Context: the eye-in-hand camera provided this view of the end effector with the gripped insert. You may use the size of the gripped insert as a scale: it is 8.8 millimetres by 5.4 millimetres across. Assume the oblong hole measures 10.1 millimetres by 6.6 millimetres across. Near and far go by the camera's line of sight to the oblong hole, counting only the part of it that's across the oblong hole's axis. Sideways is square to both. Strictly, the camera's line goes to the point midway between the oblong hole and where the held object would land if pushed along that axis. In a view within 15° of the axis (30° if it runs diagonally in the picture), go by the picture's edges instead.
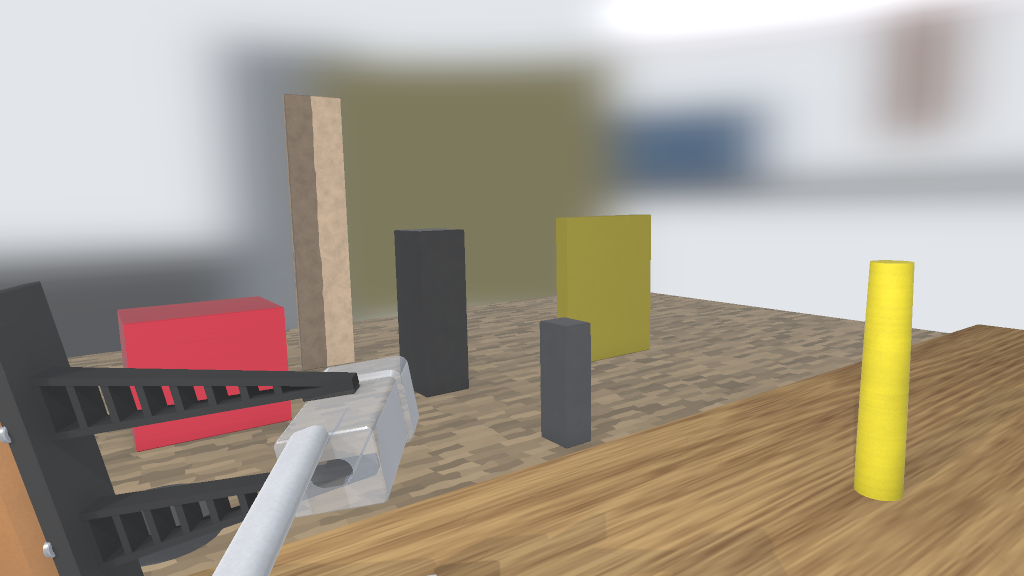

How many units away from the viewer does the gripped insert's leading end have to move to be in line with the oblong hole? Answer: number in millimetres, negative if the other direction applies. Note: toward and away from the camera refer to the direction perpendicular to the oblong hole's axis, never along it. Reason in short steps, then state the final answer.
Leading end at [309, 438], oblong hole at [331, 473]
Gap along the axis ≈ 0.4 mm
Pushed straight in, it lands at [309, 437]
Its miss has a component of 21.9 px toward the viewer
Scale that way ≈ 4.05 px/mm
Offset = 21.9 / 4.05 = 5.4 mm
=> 5.4
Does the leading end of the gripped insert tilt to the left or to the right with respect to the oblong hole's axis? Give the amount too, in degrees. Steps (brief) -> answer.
Leading end at [309, 438]
30 mm back along its center line: [270, 515]
If it were straight, that would be at [260, 513]
The difference has a component of 10.7 px to the right
At about 5.68 px/mm, that's 10.7 / 5.68 = 1.9 mm
Its rear end leans asin(1.9 / 30) = 4° that way, so its leading end points to the left
=> left, 4 degrees
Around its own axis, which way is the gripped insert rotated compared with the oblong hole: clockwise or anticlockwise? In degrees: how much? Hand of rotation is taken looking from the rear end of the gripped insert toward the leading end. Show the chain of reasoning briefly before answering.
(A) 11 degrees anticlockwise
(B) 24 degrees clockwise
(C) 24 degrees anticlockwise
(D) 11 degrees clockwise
Across its leading end, its midline runs from [304, 428] to [314, 448]
Matched to the oblong hole, that would run from [306, 427] to [312, 449]
So it's rolled about 11° anticlockwise
=> A
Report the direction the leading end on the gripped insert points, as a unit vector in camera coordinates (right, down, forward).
[-0.09, -0.22, 0.97]
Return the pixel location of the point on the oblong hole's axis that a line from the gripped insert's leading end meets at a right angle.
[330, 474]
